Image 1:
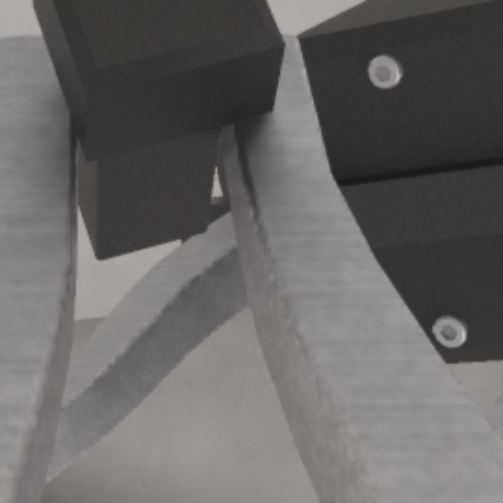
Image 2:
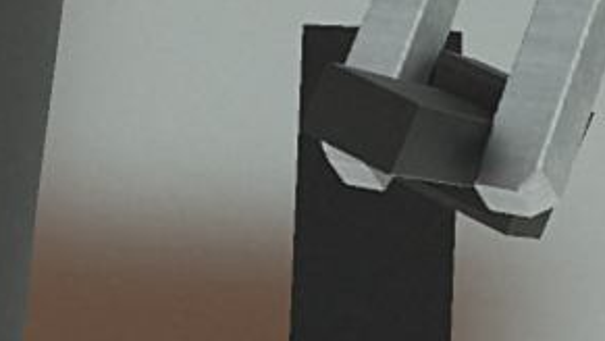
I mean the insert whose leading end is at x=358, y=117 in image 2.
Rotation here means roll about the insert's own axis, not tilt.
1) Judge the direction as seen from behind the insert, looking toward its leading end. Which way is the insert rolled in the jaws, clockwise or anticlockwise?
Anticlockwise

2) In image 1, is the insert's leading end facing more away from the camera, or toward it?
Away

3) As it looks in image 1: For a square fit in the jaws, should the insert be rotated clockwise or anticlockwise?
Clockwise

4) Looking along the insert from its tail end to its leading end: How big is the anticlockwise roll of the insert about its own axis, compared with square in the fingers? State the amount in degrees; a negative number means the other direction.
+15.7
